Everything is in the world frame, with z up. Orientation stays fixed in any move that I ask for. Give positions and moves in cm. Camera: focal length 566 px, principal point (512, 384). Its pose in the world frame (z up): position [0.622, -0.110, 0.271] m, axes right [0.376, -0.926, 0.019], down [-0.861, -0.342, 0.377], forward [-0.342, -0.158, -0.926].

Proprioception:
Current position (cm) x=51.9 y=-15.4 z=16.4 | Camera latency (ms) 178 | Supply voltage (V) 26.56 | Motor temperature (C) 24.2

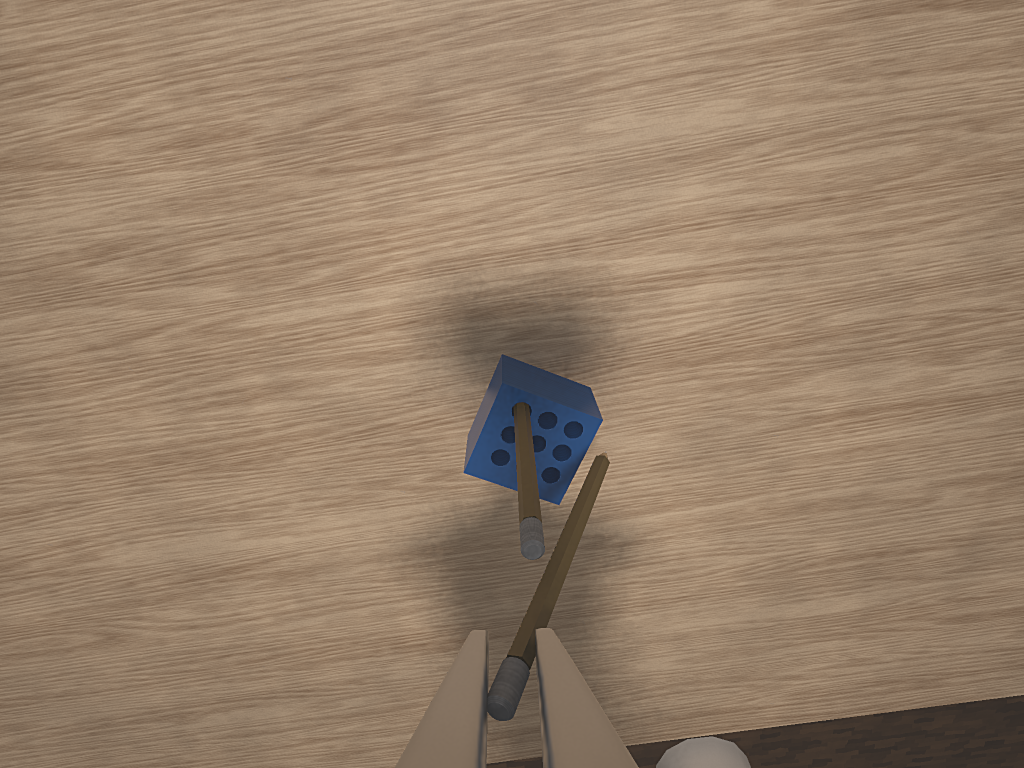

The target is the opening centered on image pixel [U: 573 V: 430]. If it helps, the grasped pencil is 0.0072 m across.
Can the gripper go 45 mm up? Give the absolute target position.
x=51.9 y=-15.4 z=20.9
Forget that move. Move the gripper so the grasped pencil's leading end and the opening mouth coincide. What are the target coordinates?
x=51.5 y=-14.3 z=14.4
